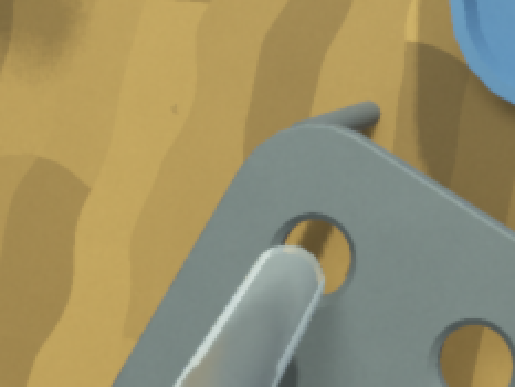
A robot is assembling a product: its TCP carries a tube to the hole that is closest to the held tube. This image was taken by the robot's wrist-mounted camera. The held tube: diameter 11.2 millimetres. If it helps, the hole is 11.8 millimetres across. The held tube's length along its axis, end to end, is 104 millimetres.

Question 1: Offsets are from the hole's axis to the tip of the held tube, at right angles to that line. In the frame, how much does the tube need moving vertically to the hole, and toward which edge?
0.9 mm, toward the top edge
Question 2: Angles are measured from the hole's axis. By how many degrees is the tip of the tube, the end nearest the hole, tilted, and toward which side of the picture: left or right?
5° to the left
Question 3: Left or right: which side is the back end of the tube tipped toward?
Right
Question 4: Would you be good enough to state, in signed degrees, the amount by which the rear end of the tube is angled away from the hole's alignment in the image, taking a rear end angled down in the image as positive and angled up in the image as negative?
+11°
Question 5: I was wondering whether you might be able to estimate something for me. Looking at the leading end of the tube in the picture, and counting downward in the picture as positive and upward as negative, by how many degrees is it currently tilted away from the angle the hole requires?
-11°
